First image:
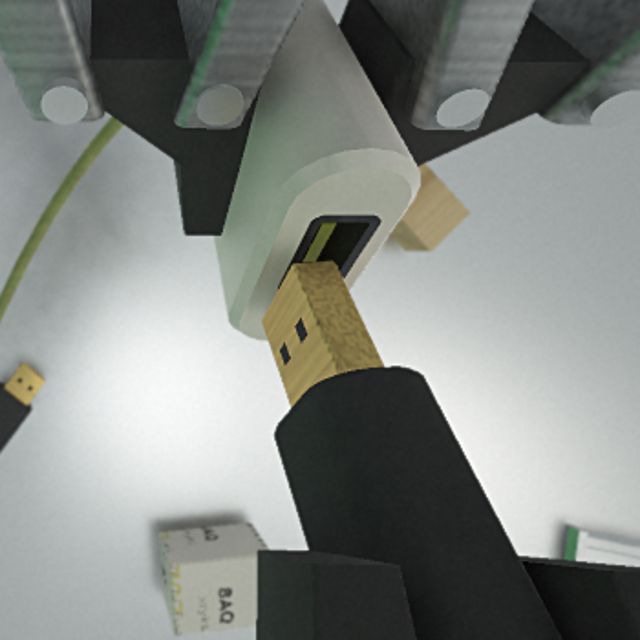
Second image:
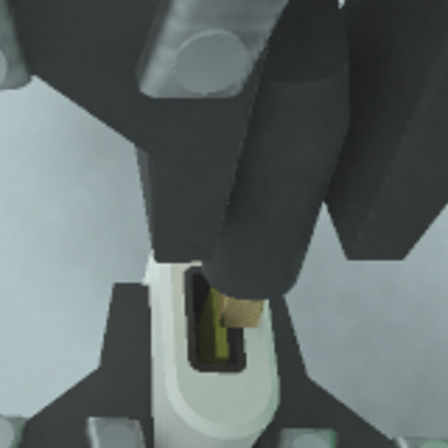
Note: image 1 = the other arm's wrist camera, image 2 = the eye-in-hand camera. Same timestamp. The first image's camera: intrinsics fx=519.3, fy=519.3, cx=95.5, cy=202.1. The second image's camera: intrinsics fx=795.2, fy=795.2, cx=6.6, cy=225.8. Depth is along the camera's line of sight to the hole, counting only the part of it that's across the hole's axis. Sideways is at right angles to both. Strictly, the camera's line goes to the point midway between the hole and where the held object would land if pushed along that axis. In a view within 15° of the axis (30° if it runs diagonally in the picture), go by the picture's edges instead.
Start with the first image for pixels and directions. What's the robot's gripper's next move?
Tilt the grasped component's back end 5 deg to the left and 3 deg nearer to the camera, pivoting on its leading end. Shift the grasped component 3.9 mm to the right and 2.3 mm nearer to the camera. Then slide it straight in.

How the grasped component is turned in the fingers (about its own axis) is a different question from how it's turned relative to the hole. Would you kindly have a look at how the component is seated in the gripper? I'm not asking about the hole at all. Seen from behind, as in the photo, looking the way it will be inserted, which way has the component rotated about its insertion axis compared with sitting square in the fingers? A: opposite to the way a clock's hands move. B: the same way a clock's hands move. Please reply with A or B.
B

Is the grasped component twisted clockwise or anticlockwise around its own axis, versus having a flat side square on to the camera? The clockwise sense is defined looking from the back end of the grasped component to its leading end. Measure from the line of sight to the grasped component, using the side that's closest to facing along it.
clockwise
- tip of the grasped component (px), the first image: (294, 292)
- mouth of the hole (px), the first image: (324, 258)
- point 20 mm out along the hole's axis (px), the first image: (395, 464)
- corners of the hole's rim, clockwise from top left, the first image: (321, 221), (370, 221), (327, 289), (286, 289)
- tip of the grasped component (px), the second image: (235, 284)
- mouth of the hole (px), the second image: (213, 317)
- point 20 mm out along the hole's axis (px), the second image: (250, 229)
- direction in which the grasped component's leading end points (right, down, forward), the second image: [0.14, 0.55, 0.82]
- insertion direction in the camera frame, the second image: [0.03, 0.54, 0.84]
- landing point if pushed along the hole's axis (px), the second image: (232, 291)
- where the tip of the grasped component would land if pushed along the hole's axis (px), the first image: (290, 277)
